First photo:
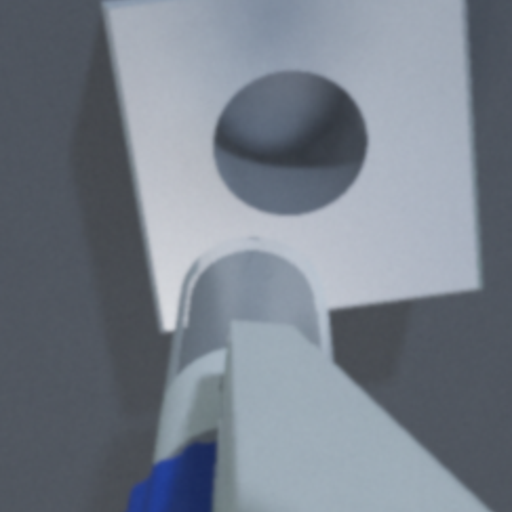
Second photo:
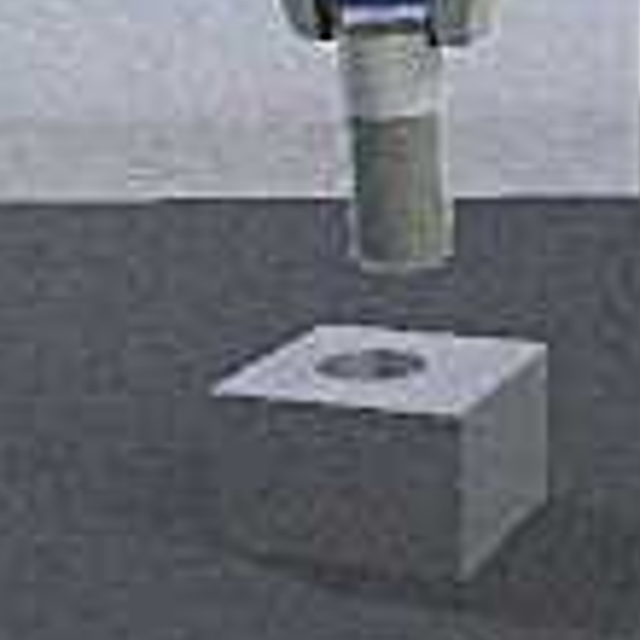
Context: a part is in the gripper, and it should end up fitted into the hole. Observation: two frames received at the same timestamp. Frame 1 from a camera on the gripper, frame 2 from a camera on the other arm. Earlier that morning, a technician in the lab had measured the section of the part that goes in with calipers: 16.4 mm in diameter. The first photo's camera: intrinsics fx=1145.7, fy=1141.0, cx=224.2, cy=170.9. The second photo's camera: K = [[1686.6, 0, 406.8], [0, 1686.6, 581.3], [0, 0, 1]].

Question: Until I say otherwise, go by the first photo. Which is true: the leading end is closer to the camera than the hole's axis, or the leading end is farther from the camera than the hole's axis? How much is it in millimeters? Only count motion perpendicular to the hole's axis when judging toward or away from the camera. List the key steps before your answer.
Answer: The first photo: leading end at [252, 299], hole at [290, 145]
The second photo: leading end at [402, 257], hole at [372, 365]
Let g be the gap along the axis, d the offset away from the first photo's camera, and s the offset to the right in the first photo
s ≈ -7.7 mm
In the first photo it looks 15.7 mm out along the axis: 0.36 g + 0.93 d + 0.07 s = 15.7
In the second photo it looks 17.5 mm out along the axis: 0.96 g - 0.1 d + 0.26 s = 17.5
Solving: g = 21.3 mm, d = 9.2 mm
Answer: farther, 9.2 mm
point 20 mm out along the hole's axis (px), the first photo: [306, 208]
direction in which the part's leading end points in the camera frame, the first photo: [0.03, -0.37, 0.93]
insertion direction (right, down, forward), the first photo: [-0.04, -0.37, 0.93]
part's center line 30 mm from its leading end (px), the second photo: [390, 71]
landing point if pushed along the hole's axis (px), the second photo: [406, 381]
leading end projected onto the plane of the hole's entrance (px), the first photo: [242, 221]
